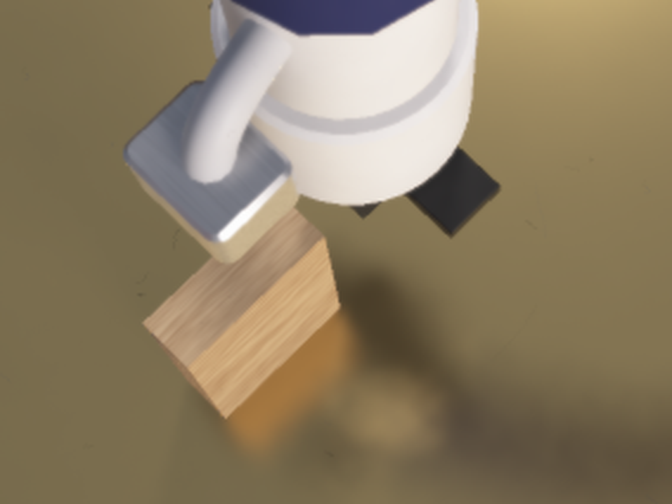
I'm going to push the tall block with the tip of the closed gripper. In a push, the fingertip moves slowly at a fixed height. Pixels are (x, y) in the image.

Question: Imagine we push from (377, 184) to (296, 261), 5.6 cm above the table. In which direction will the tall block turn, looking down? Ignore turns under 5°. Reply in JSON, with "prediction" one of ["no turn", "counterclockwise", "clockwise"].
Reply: {"prediction": "no turn"}
